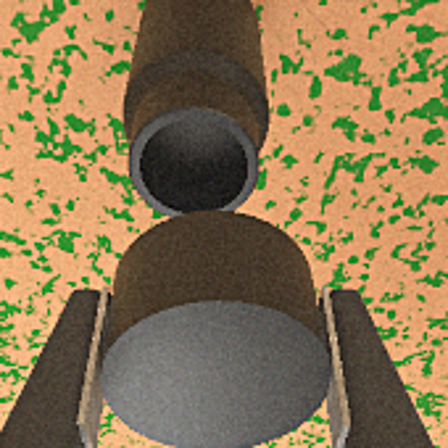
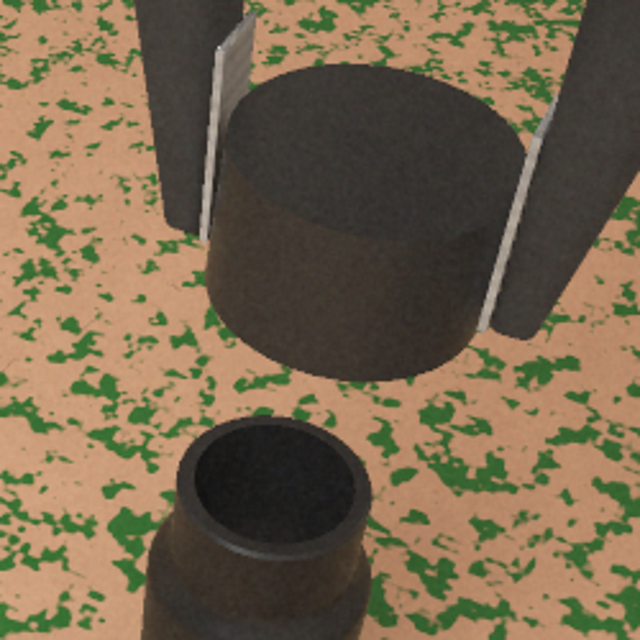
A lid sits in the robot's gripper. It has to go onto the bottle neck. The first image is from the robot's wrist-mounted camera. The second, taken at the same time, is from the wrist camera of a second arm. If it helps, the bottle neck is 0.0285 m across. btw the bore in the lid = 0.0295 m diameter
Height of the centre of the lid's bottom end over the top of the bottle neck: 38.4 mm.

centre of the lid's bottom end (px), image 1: (213, 293)
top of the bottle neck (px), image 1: (194, 169)
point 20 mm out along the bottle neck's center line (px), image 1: (191, 227)
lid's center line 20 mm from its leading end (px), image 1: (216, 381)
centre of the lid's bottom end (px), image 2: (342, 289)
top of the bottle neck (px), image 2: (274, 482)
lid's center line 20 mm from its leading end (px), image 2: (375, 153)
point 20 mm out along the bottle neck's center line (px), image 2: (291, 383)
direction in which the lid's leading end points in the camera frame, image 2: [-0.03, 0.66, 0.75]
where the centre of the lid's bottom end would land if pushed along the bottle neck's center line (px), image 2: (301, 492)
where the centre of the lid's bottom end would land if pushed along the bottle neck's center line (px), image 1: (213, 169)
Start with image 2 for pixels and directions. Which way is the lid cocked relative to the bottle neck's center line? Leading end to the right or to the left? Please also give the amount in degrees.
left, 2°
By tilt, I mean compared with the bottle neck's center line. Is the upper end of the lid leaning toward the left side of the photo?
No
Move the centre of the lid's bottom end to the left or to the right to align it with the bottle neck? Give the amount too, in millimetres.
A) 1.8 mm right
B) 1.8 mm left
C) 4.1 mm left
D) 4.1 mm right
C
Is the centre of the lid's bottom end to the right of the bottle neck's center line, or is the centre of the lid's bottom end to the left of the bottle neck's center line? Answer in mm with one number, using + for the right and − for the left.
4.1
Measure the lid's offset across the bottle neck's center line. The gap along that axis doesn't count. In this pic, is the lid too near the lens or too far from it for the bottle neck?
Too near
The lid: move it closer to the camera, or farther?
Farther
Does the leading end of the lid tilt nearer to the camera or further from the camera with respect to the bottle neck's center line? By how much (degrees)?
nearer, 1°
